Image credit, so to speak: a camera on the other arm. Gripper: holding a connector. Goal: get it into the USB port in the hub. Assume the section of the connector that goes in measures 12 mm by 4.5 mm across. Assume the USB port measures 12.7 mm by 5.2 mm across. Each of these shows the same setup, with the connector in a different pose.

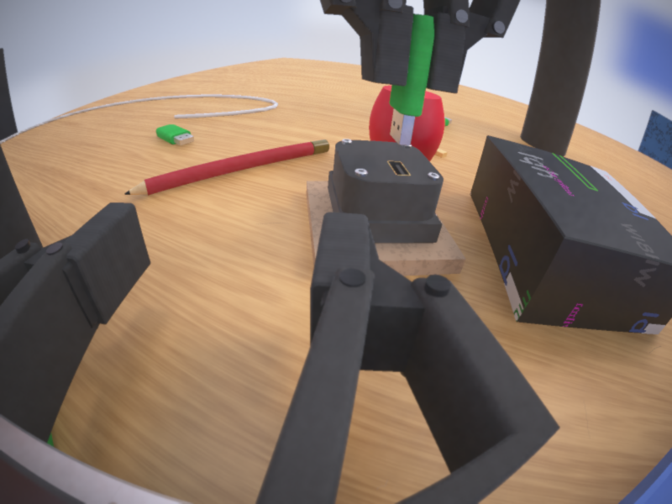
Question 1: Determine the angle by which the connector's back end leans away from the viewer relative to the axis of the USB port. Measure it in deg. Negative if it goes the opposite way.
0

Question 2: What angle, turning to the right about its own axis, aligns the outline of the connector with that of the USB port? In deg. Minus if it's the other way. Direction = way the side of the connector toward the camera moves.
0

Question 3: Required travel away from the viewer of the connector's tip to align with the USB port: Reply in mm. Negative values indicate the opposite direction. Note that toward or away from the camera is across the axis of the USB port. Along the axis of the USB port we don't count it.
-3.4

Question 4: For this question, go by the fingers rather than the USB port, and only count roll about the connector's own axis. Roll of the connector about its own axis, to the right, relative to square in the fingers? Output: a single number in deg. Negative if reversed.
0

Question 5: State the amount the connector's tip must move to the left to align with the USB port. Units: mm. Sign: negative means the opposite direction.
-1.4

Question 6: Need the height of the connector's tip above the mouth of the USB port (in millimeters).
10.1 mm

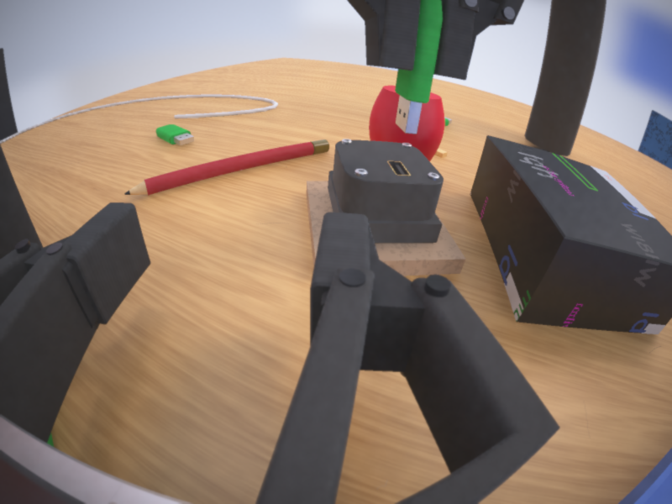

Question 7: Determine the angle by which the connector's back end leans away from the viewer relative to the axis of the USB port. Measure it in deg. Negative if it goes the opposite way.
0

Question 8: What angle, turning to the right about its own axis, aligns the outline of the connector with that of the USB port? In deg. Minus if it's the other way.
0

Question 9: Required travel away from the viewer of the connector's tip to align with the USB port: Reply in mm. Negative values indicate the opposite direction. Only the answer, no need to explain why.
0.0

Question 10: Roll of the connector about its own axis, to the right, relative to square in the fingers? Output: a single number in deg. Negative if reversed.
0

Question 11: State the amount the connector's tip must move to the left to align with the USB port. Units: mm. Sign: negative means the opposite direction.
0.0

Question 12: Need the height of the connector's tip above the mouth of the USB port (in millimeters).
15.9 mm

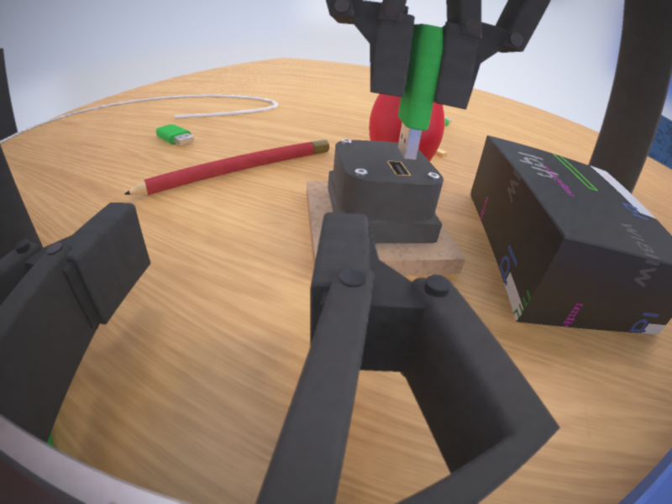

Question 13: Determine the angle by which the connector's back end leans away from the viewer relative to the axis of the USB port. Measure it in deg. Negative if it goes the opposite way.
0

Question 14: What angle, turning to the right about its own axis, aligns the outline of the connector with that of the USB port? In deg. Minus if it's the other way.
6

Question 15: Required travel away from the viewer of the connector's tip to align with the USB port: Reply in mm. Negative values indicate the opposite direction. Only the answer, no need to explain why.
1.1

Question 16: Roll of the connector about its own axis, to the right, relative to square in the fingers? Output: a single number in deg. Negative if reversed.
10

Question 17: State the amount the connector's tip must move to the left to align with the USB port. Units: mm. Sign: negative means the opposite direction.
2.0

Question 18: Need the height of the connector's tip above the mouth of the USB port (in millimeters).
6.8 mm

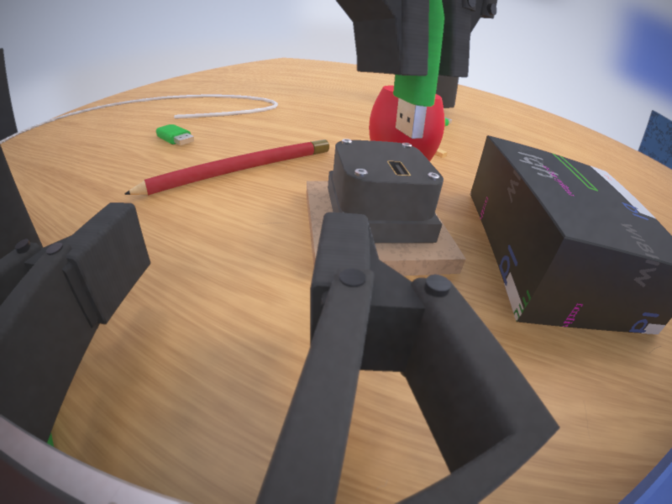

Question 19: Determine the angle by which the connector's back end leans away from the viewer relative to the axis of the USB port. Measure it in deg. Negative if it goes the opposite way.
-1

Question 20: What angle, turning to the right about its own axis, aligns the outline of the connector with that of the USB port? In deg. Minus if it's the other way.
-11

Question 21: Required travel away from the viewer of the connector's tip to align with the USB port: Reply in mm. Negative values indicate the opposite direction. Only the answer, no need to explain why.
4.3

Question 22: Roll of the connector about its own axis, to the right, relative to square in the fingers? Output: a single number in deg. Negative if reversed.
-18

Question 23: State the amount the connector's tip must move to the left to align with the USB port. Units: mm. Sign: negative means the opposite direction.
1.3

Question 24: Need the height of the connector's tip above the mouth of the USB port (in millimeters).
15.7 mm

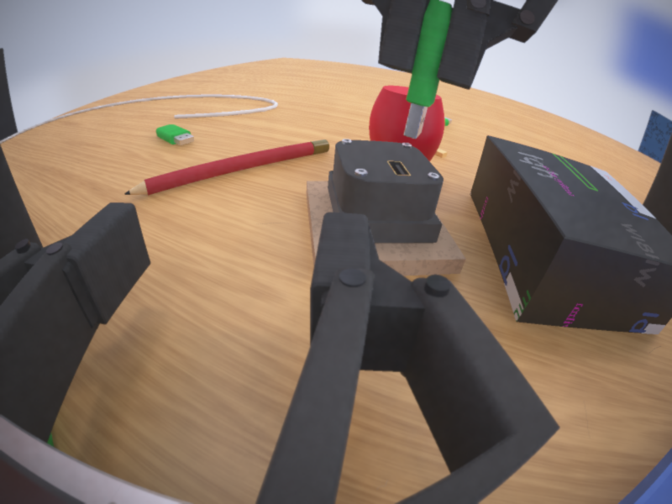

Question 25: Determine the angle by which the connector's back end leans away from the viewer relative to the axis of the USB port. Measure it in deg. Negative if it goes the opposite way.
2

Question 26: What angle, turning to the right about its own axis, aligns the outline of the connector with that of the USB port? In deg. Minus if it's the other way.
30

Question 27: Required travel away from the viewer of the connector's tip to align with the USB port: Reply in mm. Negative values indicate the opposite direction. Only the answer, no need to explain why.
3.0

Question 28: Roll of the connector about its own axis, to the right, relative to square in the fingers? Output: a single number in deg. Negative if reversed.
0

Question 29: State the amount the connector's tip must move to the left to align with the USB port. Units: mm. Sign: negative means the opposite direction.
2.8

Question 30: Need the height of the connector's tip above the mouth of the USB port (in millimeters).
15.2 mm

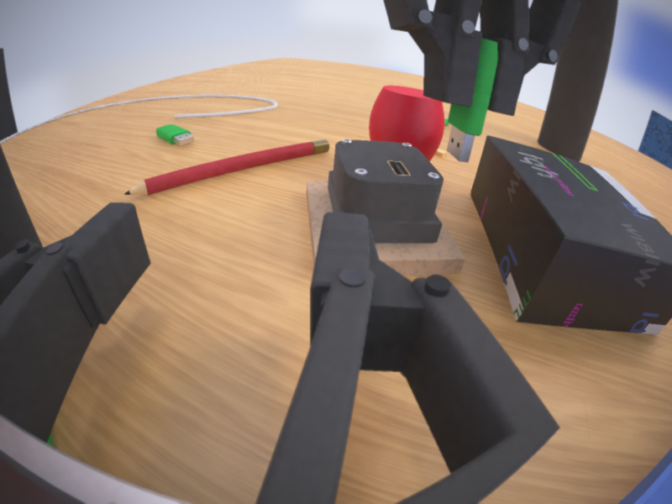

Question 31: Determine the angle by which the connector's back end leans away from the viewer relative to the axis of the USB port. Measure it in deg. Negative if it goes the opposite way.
1

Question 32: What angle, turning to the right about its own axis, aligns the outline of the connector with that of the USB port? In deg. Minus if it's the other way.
0

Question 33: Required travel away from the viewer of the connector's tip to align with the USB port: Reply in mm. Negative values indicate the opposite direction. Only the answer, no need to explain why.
-10.6

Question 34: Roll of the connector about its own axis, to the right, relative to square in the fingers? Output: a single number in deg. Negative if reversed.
0

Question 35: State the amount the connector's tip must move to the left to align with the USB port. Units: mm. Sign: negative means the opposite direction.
21.3

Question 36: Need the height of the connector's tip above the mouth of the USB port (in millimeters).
6.8 mm
